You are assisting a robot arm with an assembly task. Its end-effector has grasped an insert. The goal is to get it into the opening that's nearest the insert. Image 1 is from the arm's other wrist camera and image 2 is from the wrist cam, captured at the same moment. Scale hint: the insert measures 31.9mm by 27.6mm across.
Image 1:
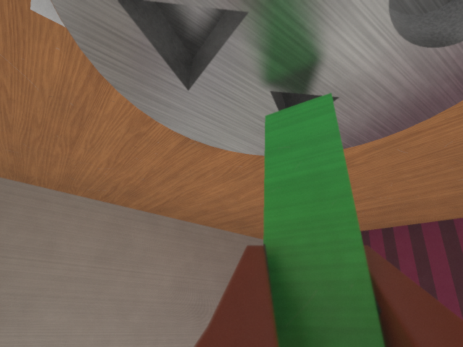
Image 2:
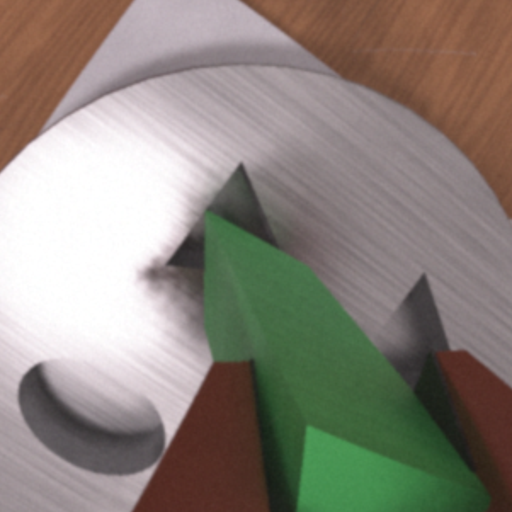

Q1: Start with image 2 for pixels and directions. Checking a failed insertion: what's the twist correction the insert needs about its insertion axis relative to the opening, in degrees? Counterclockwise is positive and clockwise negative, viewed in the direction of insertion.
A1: -36°
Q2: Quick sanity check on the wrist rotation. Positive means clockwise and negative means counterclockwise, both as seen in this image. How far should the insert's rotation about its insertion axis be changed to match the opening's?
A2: 36°
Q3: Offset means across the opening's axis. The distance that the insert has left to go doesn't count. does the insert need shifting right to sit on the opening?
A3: no
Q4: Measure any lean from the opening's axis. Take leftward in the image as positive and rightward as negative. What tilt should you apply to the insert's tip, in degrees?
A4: -4°
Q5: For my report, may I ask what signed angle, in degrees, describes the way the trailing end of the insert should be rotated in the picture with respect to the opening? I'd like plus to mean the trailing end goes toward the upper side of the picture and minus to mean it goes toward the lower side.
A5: +4°
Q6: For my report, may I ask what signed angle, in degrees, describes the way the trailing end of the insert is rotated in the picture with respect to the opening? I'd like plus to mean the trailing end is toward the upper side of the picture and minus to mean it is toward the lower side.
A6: -4°
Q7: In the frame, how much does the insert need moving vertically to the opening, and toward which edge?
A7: 6 mm, toward the top edge
